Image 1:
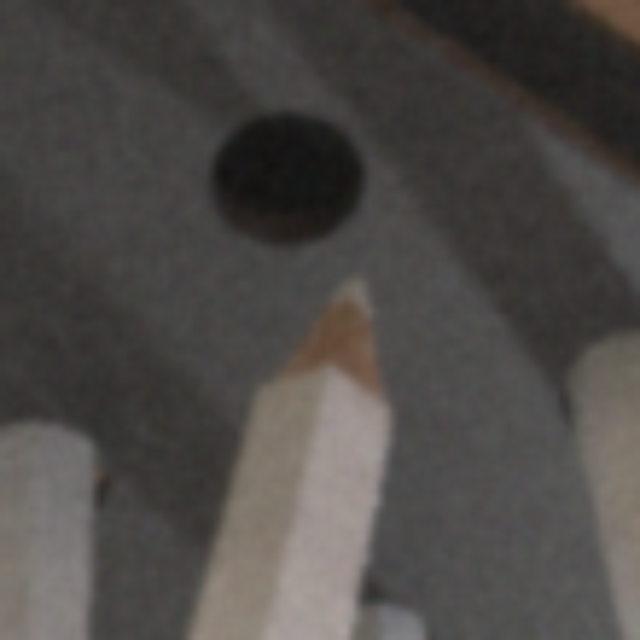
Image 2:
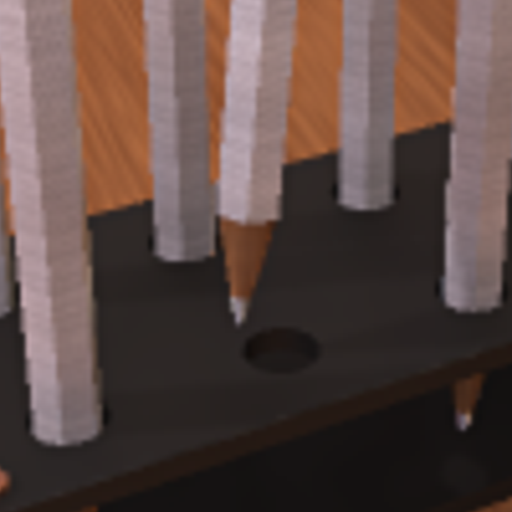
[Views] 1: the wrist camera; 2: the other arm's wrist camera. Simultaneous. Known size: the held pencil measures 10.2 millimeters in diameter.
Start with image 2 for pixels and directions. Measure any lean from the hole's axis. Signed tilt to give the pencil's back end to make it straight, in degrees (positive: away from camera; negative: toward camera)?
-10.1°
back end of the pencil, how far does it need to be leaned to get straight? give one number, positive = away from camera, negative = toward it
-10.1°
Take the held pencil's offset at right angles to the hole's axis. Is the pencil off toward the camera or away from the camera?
toward the camera
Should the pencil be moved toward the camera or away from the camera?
away from the camera
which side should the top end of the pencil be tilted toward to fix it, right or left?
left
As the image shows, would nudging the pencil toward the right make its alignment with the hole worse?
No
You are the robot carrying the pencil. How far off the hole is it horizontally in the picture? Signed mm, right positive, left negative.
-6.3 mm
